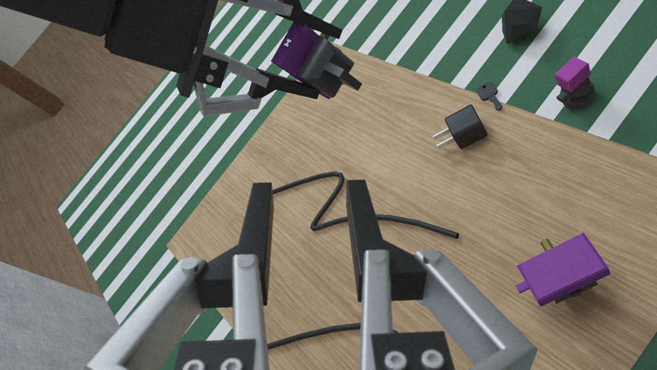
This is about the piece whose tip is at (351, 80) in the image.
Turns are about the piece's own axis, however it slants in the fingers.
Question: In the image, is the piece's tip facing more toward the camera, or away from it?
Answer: toward

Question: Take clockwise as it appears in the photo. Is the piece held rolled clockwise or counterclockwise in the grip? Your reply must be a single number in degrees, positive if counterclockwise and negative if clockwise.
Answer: -14.3

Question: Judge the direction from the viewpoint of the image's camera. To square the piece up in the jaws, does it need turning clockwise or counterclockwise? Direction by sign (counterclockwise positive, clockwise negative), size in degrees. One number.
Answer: 14.3
